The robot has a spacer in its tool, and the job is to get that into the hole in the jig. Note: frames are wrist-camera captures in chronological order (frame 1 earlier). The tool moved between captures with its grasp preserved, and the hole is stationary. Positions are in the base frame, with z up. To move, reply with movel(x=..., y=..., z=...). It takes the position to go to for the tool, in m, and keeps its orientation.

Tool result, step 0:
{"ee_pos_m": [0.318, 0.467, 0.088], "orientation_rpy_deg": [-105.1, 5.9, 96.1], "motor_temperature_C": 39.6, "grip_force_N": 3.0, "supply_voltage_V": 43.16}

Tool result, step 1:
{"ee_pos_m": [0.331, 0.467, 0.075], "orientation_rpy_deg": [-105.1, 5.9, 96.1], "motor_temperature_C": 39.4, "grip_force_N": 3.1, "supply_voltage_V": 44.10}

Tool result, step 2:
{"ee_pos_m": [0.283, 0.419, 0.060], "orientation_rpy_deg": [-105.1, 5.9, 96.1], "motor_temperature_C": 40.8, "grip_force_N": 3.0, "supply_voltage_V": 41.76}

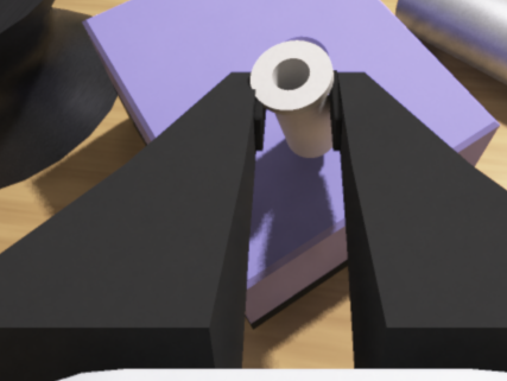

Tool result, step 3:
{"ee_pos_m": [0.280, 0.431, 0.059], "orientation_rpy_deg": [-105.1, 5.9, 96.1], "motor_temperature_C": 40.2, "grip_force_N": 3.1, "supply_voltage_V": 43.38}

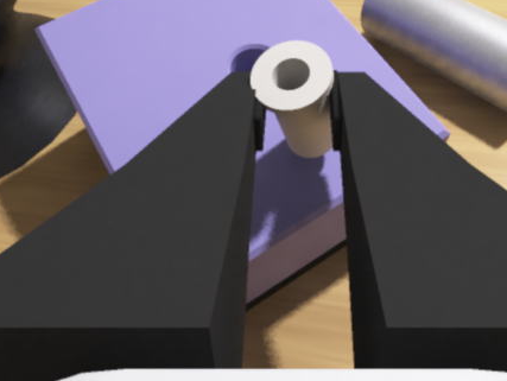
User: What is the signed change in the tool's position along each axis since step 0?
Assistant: [-0.038, -0.036, -0.029]
